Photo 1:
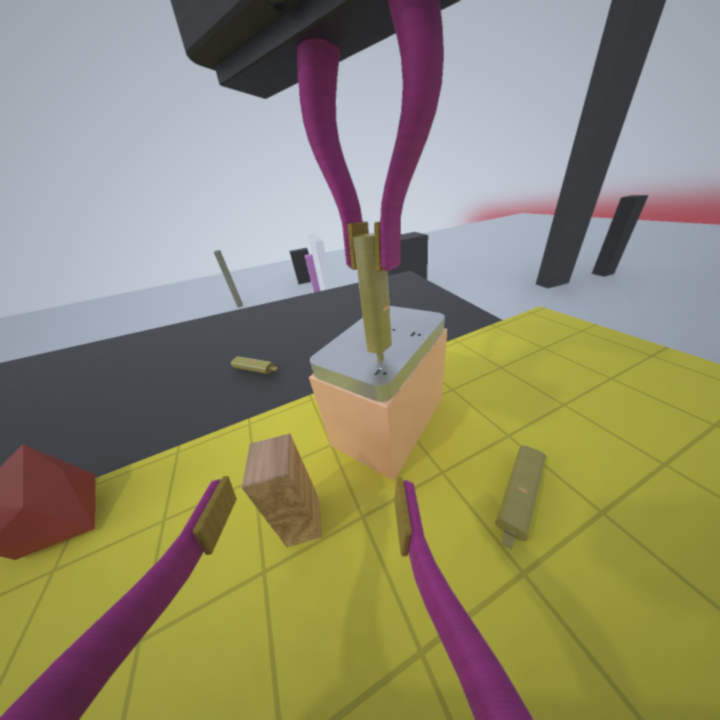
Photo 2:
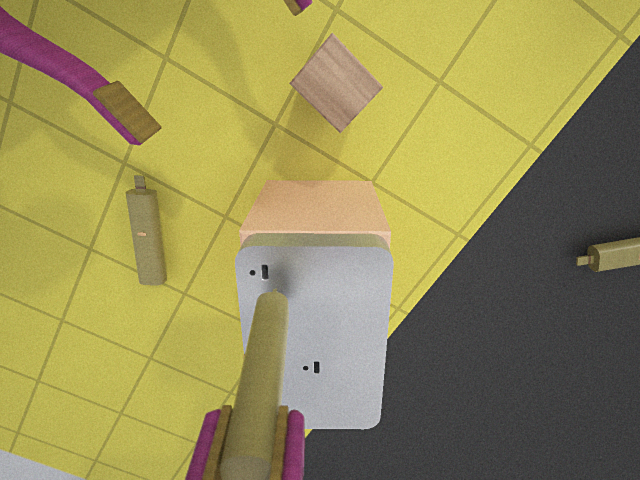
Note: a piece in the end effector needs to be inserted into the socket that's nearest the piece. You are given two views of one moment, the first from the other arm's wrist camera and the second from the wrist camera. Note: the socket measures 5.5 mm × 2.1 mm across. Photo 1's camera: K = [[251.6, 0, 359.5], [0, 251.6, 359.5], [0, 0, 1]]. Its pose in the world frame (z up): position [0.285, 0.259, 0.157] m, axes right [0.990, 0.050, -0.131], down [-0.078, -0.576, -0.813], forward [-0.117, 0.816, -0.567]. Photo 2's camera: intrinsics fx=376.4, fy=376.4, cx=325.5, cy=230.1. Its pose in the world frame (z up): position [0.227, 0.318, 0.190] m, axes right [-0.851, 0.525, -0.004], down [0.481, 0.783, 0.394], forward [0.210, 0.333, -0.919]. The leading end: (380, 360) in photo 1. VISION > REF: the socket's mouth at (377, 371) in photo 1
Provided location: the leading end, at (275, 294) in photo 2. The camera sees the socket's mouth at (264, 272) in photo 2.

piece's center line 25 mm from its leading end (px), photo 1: (376, 316)
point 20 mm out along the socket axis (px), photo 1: (373, 337)
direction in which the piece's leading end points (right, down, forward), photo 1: [0.12, 0.85, 0.51]
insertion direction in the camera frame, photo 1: [0.13, 0.81, 0.57]
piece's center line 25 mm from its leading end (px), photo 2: (267, 347)
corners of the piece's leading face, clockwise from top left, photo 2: (272, 288), (277, 288), (277, 299), (273, 299)
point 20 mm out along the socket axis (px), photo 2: (254, 307)
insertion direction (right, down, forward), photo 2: [0.00, -0.39, 0.92]
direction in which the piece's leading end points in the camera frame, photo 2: [-0.03, -0.45, 0.89]
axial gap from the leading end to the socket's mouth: 0.3 mm
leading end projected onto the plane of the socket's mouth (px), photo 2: (275, 293)
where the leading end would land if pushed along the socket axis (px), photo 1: (380, 361)
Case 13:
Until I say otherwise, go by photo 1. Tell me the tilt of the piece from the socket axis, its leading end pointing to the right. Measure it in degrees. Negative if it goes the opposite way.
-0.7
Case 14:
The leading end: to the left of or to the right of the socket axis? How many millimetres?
2.1 mm right
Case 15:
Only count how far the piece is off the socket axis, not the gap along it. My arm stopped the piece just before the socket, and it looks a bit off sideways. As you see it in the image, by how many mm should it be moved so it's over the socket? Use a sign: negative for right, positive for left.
+2.1 mm
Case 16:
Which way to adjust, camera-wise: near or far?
Near.
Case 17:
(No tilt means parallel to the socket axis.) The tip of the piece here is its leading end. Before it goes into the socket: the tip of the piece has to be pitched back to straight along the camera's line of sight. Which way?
Away from the lens
